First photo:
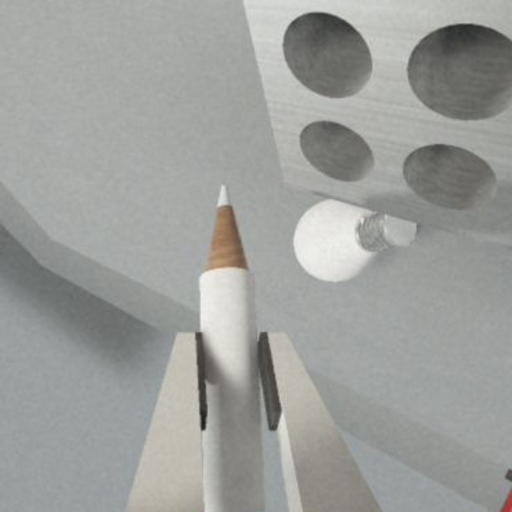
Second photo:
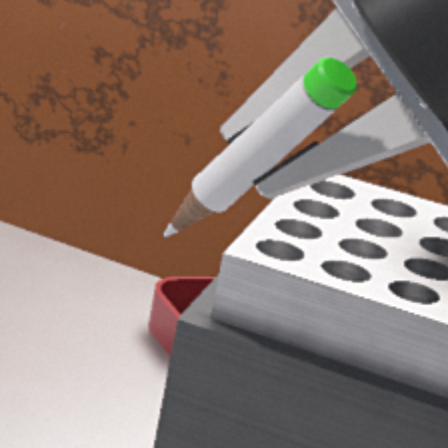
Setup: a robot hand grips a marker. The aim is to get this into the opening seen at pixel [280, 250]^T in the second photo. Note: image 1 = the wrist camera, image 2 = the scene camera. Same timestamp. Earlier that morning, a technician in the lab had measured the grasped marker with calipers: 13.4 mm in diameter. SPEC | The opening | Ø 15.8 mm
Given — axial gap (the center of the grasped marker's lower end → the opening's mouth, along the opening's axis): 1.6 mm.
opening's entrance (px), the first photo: (335, 152)
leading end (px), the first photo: (224, 186)
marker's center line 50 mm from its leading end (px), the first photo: (230, 377)
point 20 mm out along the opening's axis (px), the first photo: (282, 231)
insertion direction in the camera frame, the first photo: [0.56, -0.81, 0.19]
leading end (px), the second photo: (165, 235)
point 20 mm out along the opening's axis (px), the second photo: (292, 193)
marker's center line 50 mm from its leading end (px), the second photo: (258, 149)
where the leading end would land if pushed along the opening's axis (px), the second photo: (164, 240)
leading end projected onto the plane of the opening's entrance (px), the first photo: (227, 181)
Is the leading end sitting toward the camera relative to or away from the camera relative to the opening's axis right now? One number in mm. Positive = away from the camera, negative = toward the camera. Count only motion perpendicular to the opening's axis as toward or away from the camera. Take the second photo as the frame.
-11.8
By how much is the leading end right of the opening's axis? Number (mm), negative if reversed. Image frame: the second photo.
-35.7
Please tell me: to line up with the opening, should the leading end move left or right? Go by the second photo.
right
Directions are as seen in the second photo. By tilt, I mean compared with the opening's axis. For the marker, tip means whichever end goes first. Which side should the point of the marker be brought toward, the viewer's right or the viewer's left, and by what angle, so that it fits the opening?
The viewer's right, 27°
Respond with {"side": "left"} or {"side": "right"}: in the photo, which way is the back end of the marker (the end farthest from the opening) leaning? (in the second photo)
{"side": "right"}
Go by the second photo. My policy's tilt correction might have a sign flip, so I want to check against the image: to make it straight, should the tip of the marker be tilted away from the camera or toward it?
The tip should be tilted toward the camera.
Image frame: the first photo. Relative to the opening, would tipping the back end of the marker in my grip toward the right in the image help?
No
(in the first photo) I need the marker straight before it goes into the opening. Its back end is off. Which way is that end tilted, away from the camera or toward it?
Toward the camera.
